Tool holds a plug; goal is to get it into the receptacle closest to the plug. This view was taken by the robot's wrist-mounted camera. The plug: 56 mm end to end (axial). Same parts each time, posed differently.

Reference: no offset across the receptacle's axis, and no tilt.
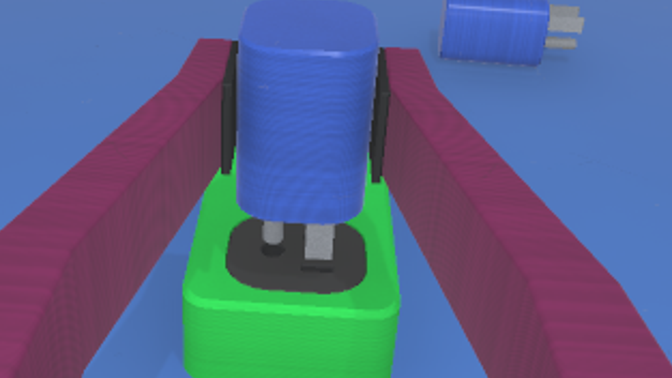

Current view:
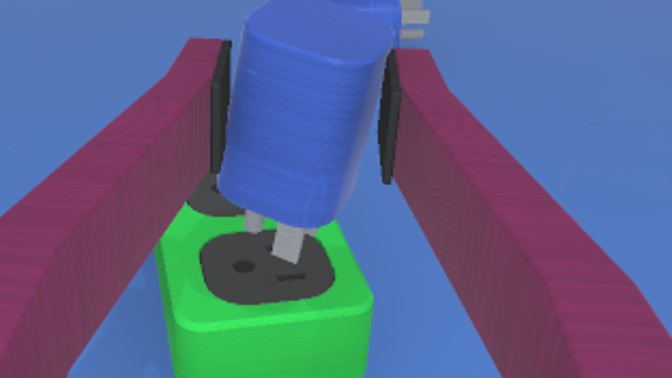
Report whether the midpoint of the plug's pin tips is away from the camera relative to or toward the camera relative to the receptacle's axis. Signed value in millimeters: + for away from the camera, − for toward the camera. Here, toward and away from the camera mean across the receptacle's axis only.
-9.6

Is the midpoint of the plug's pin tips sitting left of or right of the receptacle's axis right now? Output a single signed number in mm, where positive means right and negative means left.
1.9

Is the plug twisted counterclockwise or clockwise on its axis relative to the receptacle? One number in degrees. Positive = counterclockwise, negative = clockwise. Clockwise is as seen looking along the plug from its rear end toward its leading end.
-34

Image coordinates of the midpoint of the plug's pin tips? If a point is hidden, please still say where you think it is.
[274, 237]

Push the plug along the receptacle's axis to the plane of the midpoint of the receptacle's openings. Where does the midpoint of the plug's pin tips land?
[272, 287]

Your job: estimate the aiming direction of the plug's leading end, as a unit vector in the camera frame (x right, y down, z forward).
[-0.16, 0.85, 0.50]
